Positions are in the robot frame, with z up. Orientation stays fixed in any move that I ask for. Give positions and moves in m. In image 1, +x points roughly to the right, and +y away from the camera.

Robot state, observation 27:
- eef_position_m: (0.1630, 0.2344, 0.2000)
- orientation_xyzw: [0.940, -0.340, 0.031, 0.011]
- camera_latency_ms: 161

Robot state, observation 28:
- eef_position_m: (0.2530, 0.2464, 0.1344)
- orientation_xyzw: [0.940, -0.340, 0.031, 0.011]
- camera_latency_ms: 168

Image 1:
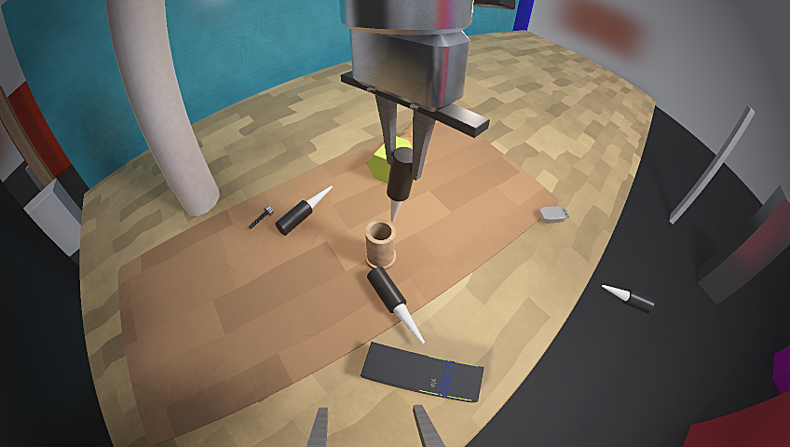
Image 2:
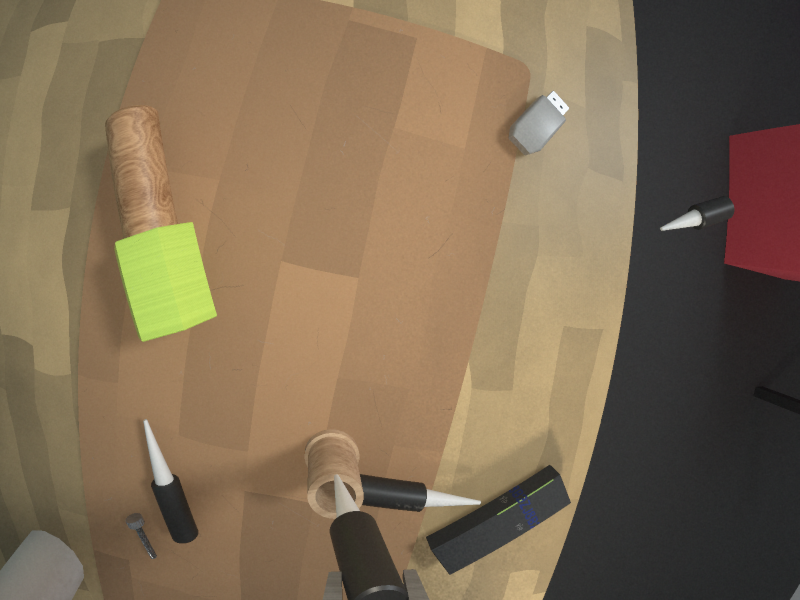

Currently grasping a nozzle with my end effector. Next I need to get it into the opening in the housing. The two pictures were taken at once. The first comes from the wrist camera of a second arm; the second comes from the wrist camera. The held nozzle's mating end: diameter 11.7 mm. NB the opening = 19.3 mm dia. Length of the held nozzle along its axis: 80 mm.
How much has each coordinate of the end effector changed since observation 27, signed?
(0.0900, 0.0120, -0.0656)
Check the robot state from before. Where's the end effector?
(0.2530, 0.2464, 0.1344)
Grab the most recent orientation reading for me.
[0.940, -0.340, 0.031, 0.011]
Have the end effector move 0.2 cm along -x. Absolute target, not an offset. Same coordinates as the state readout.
(0.2510, 0.2464, 0.1344)
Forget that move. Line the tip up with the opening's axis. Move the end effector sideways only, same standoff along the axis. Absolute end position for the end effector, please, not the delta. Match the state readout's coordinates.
(0.2438, 0.2362, 0.1344)
